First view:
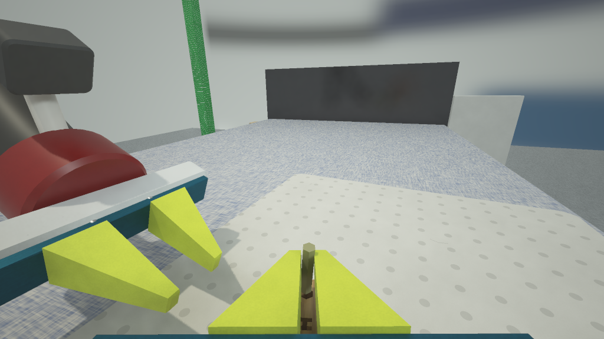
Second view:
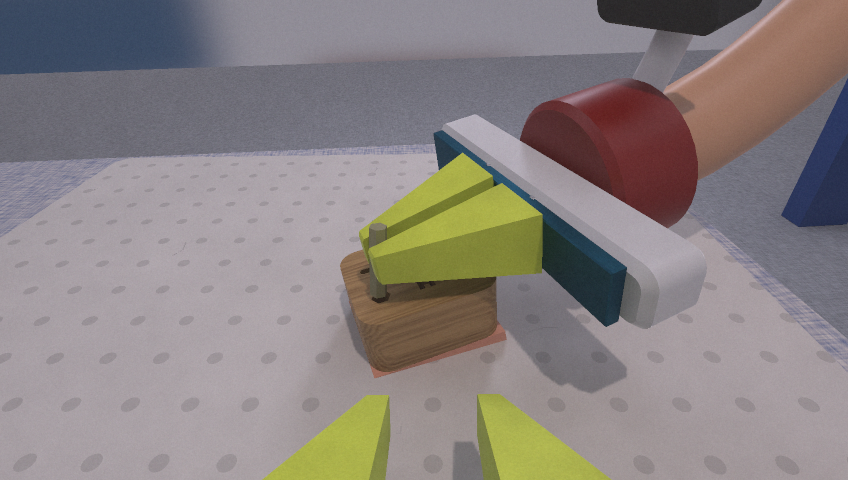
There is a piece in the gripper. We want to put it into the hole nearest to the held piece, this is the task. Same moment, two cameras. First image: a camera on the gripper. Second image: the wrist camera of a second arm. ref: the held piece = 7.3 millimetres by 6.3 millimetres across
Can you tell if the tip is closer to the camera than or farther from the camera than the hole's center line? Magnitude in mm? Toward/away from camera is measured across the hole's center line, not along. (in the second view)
0.6 mm closer
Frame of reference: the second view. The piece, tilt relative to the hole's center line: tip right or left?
Left
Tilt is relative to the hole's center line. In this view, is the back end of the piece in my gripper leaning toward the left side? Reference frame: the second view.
No
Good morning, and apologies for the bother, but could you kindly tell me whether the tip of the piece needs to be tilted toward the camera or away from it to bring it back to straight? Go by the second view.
Away
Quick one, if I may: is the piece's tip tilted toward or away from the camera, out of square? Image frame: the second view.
Toward
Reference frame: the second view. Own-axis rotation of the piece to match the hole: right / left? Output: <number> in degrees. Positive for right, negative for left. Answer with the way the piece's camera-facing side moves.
-3
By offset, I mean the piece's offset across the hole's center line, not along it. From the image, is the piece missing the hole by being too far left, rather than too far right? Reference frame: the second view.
Yes
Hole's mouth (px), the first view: (306, 293)
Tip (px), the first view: (305, 288)
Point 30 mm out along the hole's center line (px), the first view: (306, 247)
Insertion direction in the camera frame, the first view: [0.00, 0.97, 0.23]
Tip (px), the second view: (378, 293)
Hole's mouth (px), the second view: (380, 296)
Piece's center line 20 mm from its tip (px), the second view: (378, 251)
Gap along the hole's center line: 2.6 mm
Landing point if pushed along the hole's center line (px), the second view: (379, 298)
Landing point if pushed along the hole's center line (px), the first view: (305, 292)
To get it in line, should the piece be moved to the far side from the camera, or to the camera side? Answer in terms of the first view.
To the camera side, 0.8 mm.
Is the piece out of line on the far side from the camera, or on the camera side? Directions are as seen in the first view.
On the far side from the camera, 0.8 mm.
